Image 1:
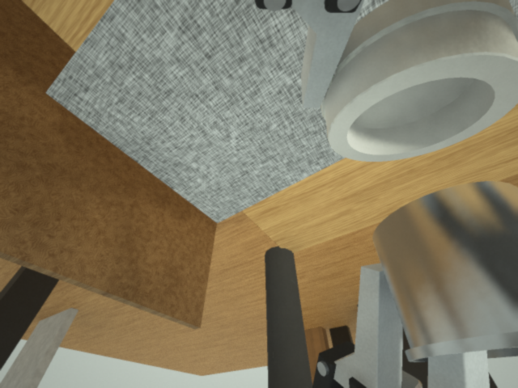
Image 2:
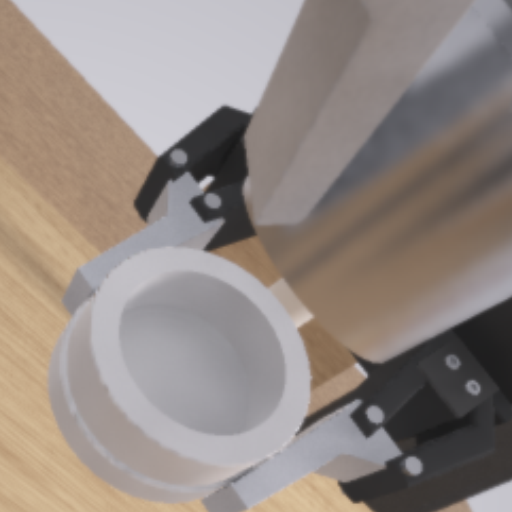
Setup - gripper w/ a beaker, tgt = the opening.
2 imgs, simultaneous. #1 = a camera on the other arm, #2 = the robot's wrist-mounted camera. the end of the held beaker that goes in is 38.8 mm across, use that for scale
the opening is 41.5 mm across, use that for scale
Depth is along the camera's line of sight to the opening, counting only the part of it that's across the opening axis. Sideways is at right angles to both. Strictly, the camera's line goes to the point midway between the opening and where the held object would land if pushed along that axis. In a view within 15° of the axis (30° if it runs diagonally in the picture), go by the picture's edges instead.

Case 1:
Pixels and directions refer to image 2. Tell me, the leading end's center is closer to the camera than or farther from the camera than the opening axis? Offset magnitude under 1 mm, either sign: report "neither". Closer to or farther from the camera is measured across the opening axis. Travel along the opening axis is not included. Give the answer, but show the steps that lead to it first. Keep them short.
Image 2: leading end at [320, 265], opening at [204, 349]
Image 1: leading end at [438, 224], opening at [410, 125]
Let g be the gap along the axis, d the offset away from image 2's camera, and s the offset downward in image 2
s ≈ 2.8 mm
In image 2 it looks 22.1 mm out along the axis: 0.7 g + 0.71 d - 0.01 s = 22.1
In image 1 it looks 31.4 mm out along the axis: 0.87 g - 0.43 d + 0.23 s = 31.4
Solving: g = 34.1 mm, d = -2.5 mm
Final answer: Closer
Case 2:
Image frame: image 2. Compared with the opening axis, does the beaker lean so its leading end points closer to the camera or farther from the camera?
Closer
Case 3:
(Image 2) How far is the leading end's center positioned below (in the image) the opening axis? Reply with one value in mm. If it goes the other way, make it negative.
+2.8
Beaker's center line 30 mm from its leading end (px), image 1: [510, 337]
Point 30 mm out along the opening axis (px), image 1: [430, 210]
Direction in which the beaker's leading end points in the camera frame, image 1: [-0.04, -0.78, 0.63]
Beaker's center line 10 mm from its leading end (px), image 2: [381, 221]
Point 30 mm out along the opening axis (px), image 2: [300, 262]
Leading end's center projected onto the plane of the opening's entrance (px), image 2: [206, 364]
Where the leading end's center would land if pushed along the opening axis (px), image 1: [416, 129]
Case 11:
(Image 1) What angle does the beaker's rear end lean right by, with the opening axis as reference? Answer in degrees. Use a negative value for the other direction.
+15
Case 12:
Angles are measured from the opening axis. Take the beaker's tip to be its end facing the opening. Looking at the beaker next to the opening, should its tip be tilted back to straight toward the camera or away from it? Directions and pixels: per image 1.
Its tip should be tilted back toward the camera.
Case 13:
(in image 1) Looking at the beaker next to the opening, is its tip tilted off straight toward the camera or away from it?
Its tip is tilted off away from the camera.
